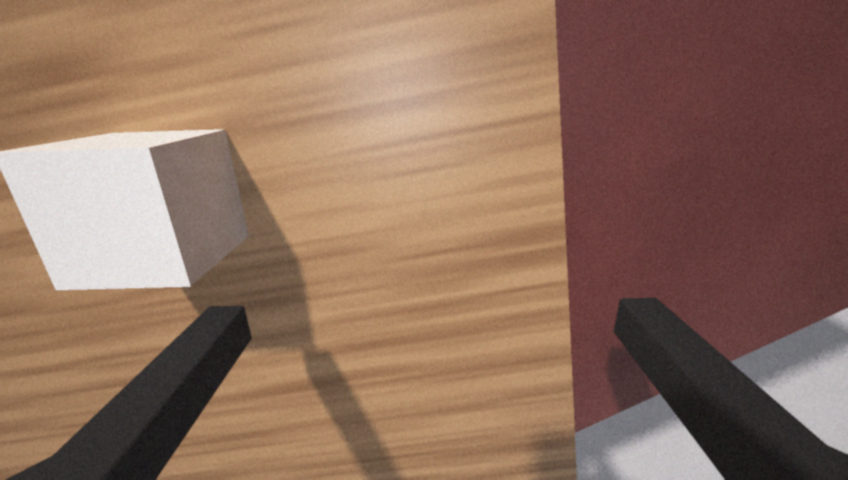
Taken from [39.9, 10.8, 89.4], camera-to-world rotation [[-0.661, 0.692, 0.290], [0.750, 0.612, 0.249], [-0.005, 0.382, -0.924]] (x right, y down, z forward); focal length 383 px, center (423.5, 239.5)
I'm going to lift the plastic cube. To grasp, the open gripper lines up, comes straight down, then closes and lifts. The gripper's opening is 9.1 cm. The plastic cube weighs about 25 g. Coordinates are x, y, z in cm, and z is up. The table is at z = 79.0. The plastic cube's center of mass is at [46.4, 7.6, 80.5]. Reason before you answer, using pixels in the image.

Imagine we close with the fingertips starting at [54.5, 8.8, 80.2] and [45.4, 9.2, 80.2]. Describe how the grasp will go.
Open fingertips: [74, 408] and [232, 212]
Their height above the table: 1.2 cm
Way in: clear.
The fingers overlap it by 1.8 cm from their tips.
They only catch its edge, so the first finger pushes it aside.
Answer: A finger catches its edge, and pushes it aside.
